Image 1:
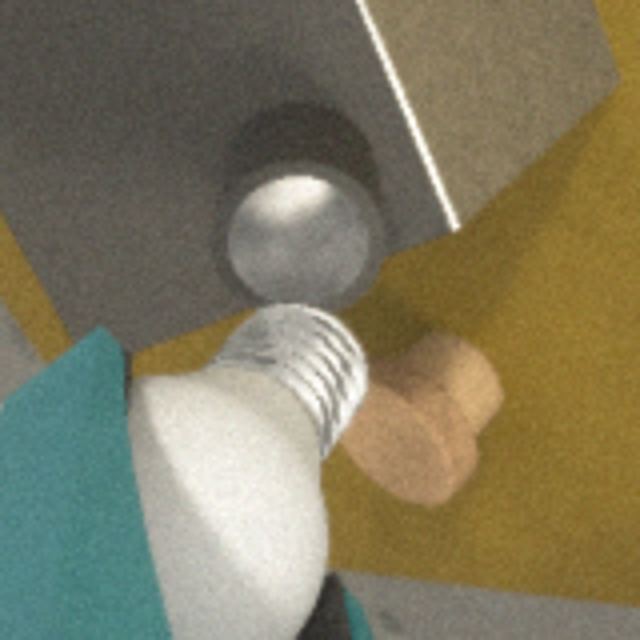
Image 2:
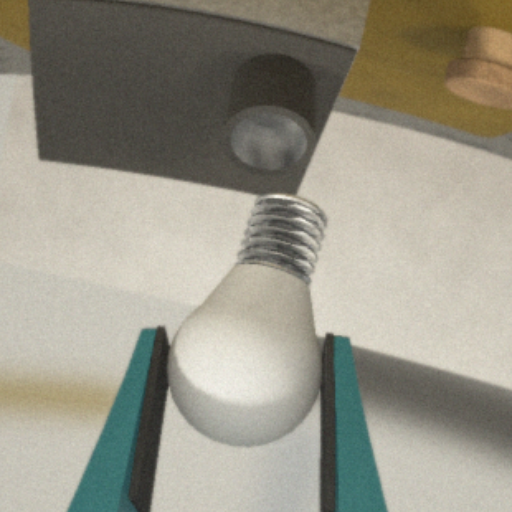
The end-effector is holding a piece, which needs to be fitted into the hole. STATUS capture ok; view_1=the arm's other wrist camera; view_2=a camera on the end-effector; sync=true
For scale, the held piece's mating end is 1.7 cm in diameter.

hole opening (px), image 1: (298,243)
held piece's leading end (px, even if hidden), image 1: (303,364)
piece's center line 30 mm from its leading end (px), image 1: (192,503)
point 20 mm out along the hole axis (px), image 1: (296,315)
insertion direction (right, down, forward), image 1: [0.03, -0.52, 0.86]
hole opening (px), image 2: (268,142)
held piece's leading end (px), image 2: (291,210)
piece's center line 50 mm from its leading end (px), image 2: (226,434)
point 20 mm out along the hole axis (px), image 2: (262,202)
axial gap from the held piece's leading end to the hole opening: 18.6 mm
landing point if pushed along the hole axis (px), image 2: (294,155)
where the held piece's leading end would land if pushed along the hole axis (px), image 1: (304,293)
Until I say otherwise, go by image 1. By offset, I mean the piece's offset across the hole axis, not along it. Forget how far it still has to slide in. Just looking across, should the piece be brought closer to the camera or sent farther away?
closer
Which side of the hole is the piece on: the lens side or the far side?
the far side
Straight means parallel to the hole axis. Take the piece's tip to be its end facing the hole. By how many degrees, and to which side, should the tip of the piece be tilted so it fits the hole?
21° to the left
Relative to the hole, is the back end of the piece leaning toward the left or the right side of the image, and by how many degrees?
Toward the left side, 21 degrees
